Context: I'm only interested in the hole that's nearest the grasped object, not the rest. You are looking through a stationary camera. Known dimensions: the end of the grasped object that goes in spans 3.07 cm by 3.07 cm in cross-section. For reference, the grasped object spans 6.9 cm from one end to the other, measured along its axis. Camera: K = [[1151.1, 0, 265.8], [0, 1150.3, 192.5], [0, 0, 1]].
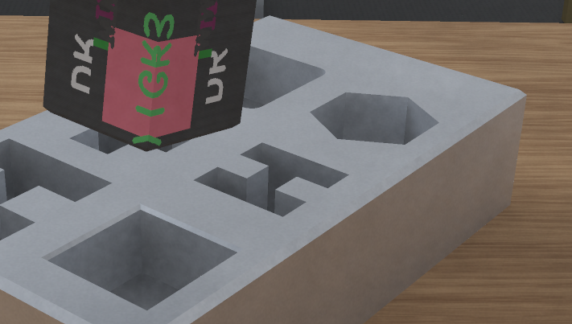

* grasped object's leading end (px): [142, 120]
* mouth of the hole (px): [143, 253]
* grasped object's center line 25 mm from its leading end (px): [153, 9]
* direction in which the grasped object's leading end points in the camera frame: [-0.13, 0.92, 0.36]
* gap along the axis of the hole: 0.0319 m
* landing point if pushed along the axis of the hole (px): [145, 243]
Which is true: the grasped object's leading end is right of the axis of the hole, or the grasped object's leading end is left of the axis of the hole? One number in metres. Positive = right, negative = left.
0.0006
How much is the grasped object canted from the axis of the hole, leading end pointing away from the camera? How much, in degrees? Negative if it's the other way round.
-7
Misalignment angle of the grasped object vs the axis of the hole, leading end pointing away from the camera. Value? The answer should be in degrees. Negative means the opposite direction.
-7
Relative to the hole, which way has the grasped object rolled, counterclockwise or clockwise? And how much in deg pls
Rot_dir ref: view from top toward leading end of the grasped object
0°
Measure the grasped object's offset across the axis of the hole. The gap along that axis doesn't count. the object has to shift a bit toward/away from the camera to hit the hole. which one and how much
toward, 4.2 mm
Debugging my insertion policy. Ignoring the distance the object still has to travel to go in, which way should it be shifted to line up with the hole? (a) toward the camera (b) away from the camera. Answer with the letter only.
a
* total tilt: 10°
